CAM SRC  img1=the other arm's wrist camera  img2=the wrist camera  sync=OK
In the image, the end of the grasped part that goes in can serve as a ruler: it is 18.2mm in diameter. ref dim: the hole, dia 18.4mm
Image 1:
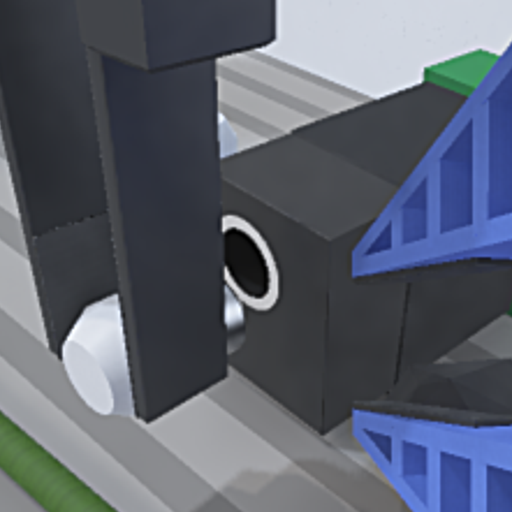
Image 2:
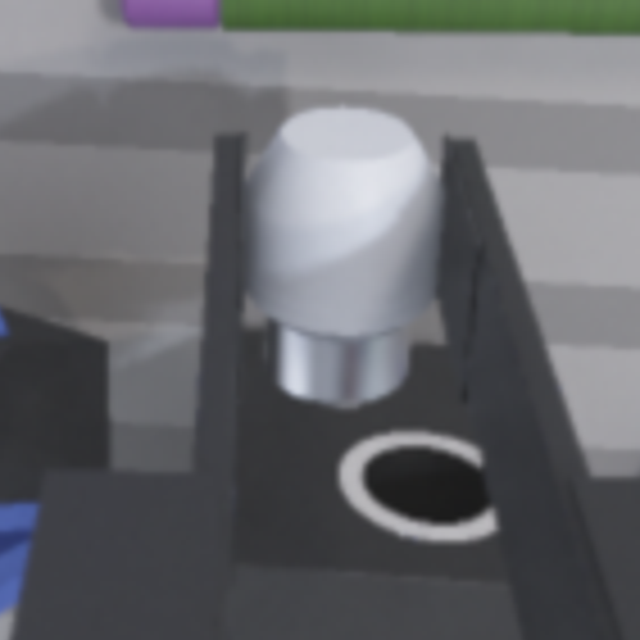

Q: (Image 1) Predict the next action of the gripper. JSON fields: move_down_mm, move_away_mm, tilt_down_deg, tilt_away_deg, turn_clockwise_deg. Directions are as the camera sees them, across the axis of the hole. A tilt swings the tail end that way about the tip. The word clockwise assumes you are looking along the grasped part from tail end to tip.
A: {"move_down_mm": -6.7, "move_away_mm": 13.5, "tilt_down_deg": 0, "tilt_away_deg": 5, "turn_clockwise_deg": 0}

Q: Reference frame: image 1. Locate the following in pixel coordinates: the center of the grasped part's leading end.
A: (225, 307)

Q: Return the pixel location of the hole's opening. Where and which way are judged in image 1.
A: (245, 263)

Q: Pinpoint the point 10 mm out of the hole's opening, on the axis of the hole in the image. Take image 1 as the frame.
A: (211, 279)

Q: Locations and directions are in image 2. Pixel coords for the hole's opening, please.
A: (428, 483)

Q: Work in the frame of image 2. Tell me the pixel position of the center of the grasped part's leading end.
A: (335, 378)

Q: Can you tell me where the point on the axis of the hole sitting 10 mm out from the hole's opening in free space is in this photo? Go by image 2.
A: (438, 420)

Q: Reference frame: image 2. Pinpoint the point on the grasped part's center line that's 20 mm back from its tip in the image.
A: (342, 240)

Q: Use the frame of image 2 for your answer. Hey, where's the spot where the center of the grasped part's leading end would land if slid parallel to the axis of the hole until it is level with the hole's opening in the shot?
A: (321, 492)

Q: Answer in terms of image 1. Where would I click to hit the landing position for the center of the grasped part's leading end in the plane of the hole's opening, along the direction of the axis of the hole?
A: (286, 276)

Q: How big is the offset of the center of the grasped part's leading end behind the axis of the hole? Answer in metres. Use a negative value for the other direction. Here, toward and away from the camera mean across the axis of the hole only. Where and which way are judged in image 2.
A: -0.0059

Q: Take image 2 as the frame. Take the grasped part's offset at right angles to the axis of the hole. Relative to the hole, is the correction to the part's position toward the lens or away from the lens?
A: Away from the lens

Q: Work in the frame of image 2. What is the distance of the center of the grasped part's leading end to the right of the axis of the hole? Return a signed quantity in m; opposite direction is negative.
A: -0.0139

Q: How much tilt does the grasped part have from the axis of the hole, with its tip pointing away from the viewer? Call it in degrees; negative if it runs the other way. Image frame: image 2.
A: 3.4
